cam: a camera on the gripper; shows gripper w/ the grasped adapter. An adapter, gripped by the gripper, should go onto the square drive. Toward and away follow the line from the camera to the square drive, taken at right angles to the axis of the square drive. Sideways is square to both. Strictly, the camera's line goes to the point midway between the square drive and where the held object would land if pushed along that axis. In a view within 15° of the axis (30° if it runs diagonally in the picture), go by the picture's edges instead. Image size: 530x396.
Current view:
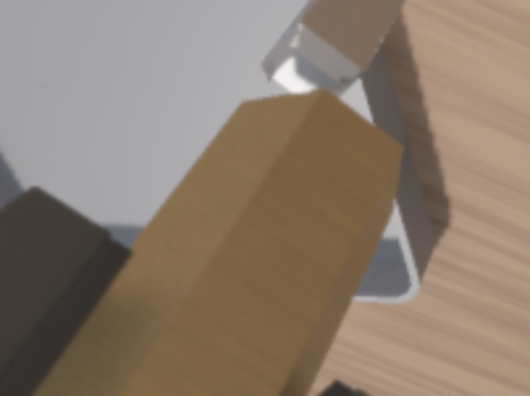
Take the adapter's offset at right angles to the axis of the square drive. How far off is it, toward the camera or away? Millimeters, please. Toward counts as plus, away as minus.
-1 mm
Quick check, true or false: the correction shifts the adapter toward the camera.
True
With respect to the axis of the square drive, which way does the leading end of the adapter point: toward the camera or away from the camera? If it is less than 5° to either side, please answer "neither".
neither
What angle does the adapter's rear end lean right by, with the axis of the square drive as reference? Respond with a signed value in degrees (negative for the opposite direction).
-1
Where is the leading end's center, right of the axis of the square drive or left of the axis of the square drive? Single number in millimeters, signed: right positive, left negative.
6
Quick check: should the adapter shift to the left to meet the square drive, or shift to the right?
It should shift to the left.
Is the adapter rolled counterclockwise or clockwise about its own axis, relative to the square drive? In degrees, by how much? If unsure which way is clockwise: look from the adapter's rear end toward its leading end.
0°
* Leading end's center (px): (321, 156)
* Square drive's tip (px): (304, 79)
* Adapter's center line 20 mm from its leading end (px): (236, 297)
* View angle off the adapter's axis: 48°
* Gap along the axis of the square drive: 8 mm
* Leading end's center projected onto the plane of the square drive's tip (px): (347, 110)
